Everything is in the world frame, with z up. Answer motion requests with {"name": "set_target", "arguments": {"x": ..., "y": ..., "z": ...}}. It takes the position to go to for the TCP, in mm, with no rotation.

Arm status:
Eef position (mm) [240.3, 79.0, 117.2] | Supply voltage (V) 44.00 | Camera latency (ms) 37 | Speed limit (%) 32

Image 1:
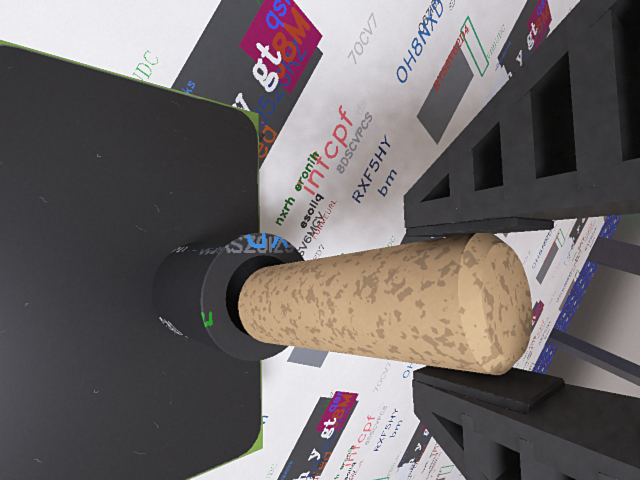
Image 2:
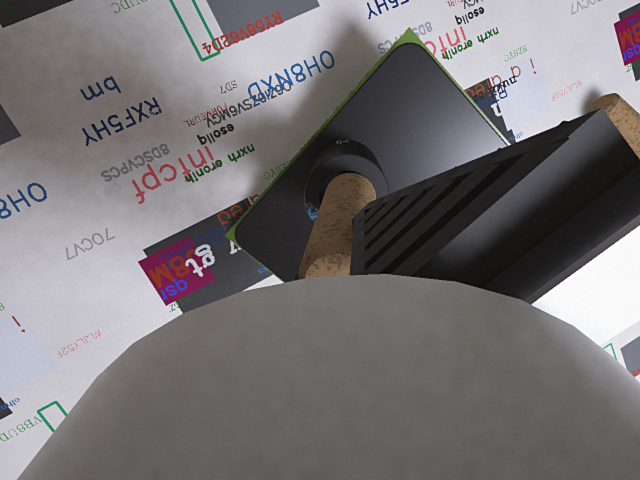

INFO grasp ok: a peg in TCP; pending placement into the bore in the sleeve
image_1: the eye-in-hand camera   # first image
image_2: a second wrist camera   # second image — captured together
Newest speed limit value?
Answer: 32%
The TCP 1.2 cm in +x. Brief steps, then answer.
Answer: Now at [240.3, 79.0, 117.2]
Move by [12.0, 0.0, 0.0]
x: 240.3 + 12.0 = 252.3
y: 79.0 + 0.0 = 79.0
z: 117.2 + 0.0 = 117.2
Answer: {"name": "set_target", "arguments": {"x": 252.3, "y": 79.0, "z": 117.2}}
